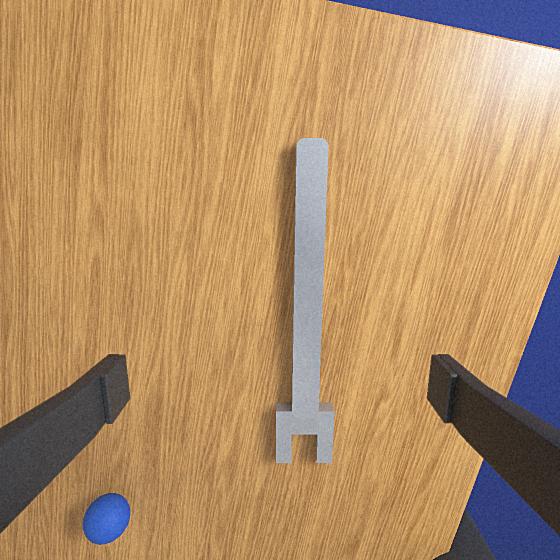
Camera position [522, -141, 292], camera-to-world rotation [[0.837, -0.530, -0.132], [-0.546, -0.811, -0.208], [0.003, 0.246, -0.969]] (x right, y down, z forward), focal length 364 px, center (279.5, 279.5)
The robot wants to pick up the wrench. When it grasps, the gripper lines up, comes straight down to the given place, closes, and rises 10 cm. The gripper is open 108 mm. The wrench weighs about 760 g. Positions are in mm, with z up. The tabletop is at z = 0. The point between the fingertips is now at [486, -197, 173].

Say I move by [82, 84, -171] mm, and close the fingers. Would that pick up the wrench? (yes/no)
no

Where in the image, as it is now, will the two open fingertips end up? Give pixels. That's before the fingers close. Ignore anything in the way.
[236, 118] and [382, 118]

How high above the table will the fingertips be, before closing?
3 mm
